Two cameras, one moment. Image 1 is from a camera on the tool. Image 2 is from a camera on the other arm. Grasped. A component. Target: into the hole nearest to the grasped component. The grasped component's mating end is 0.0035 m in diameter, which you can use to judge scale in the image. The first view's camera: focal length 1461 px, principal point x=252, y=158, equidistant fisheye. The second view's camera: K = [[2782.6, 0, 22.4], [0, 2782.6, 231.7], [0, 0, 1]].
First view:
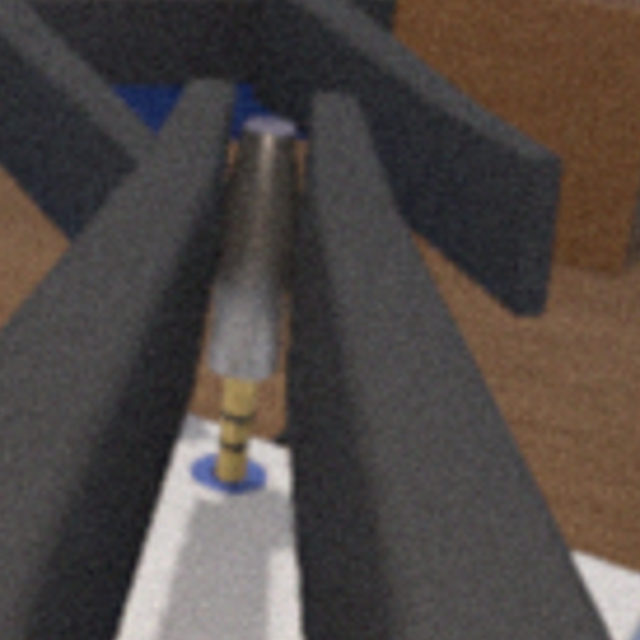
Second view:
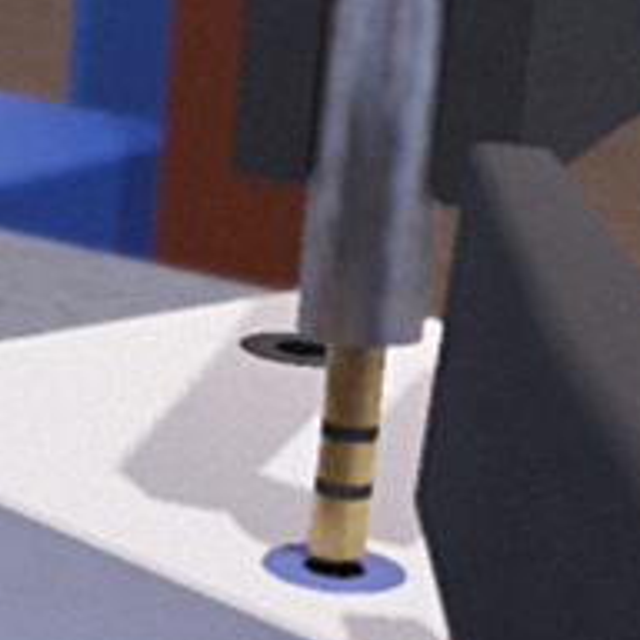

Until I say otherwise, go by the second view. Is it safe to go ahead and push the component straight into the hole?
No. Move the component 1.1 mm to the near side. Then push it straight in.
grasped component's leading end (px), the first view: x=230, y=477
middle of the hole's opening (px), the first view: x=228, y=473
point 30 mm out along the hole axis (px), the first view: x=257, y=215
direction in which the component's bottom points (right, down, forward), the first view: [-0.10, 0.94, 0.33]
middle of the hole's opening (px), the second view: x=334, y=568
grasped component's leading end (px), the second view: x=335, y=559
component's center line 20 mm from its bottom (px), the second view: x=370, y=232
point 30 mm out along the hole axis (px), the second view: x=384, y=69
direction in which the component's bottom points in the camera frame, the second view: [-0.08, 0.97, 0.21]
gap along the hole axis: 0.2 mm
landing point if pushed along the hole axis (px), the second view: x=335, y=562
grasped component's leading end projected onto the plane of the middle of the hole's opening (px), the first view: x=230, y=478
